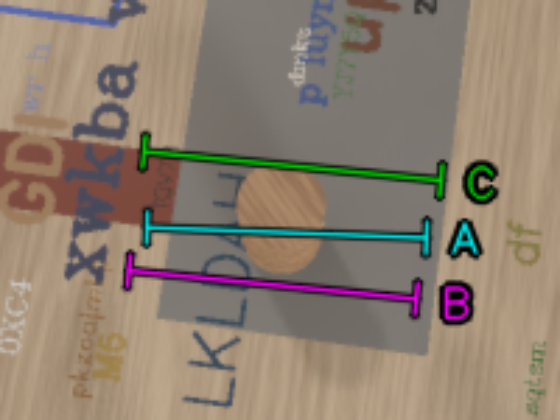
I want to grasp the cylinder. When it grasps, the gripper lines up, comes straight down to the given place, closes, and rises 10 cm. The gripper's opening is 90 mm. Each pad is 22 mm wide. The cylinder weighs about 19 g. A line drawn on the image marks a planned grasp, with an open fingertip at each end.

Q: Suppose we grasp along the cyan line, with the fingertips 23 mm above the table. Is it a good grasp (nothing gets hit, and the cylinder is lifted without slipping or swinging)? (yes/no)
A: yes
